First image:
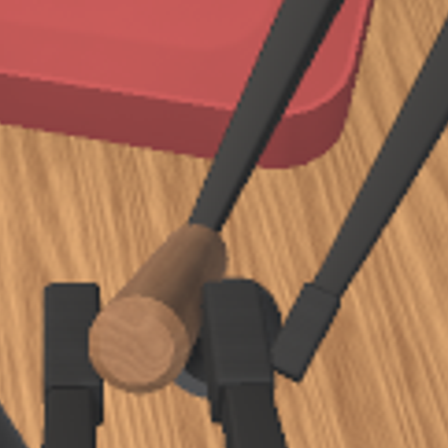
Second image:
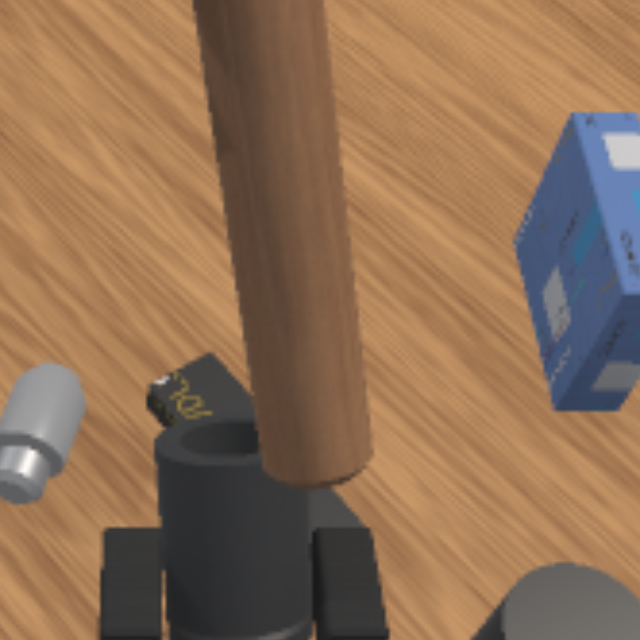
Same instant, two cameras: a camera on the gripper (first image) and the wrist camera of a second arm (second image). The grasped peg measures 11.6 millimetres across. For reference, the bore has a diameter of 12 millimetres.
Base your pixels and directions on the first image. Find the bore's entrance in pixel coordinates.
[209, 349]
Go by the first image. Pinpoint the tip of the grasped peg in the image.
[195, 257]
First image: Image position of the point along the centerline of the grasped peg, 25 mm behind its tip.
[180, 280]
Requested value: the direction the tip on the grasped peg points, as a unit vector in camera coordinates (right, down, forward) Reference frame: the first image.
[0.18, -0.18, 0.97]
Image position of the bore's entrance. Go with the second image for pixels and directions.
[231, 438]
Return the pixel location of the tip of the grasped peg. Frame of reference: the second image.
[319, 472]
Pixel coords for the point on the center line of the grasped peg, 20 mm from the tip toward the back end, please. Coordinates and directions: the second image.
[295, 287]
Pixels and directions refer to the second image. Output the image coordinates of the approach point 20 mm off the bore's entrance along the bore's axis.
[222, 264]
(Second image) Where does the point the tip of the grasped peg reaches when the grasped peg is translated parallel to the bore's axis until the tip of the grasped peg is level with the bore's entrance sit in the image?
[319, 477]
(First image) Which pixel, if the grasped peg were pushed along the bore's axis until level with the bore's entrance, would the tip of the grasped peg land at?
[196, 256]
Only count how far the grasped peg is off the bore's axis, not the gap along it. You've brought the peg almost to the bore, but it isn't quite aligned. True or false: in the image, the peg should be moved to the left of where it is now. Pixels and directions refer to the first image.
False
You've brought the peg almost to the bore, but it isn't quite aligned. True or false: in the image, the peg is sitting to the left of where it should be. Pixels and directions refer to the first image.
True
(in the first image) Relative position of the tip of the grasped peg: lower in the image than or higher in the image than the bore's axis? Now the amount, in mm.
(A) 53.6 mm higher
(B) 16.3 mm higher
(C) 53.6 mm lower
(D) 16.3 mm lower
B
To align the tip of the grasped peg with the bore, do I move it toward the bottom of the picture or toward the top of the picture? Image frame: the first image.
down
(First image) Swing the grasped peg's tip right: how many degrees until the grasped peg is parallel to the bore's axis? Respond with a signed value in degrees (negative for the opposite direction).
6.7
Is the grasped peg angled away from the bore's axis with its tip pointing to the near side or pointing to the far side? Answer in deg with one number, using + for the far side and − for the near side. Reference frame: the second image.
2.9
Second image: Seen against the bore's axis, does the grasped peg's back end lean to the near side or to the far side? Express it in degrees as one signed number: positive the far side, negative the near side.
-2.9
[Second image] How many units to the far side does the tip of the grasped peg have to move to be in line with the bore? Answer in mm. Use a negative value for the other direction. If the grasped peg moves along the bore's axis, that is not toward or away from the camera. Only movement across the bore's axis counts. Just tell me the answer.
13.4
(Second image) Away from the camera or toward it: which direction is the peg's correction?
Away from the camera.
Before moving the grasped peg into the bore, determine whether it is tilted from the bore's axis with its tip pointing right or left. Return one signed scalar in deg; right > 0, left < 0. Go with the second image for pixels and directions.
6.0
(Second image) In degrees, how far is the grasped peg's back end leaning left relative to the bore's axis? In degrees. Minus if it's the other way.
6.0
